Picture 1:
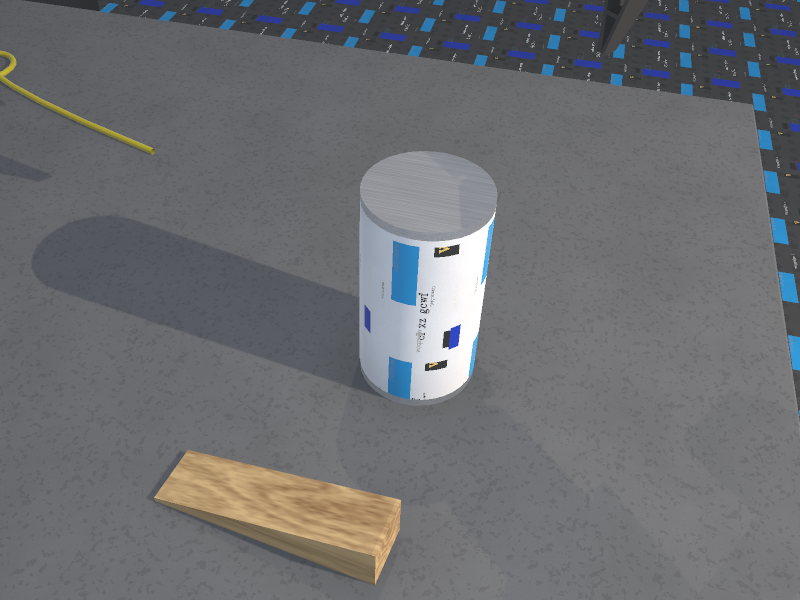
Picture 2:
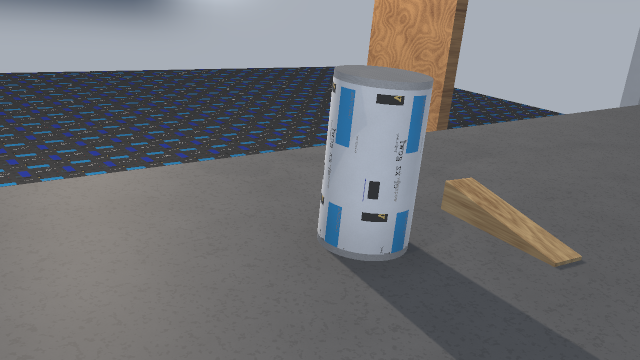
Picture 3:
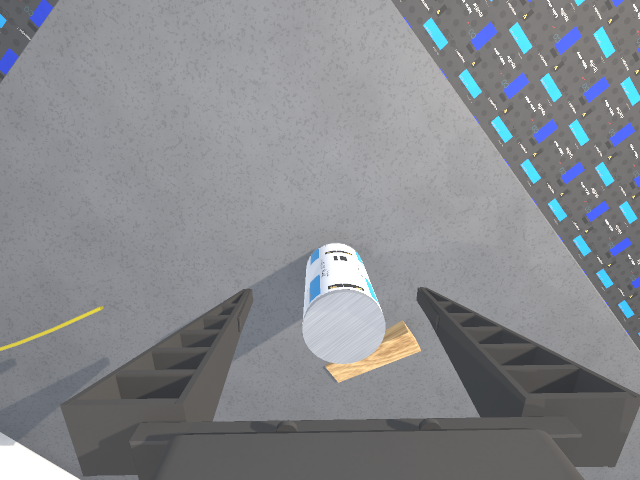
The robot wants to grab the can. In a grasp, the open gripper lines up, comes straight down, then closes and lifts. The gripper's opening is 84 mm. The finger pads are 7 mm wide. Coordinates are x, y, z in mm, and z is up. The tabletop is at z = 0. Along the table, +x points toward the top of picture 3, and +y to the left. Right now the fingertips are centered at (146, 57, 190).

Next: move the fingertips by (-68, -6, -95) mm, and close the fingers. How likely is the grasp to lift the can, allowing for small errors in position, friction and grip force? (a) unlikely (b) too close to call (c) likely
c

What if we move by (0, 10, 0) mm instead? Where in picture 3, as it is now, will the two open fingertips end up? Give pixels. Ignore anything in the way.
(233, 295) and (397, 293)

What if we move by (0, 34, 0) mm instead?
(186, 295) and (351, 294)

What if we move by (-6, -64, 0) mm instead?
(377, 303) and (537, 301)

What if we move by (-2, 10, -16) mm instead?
(240, 285) and (389, 284)
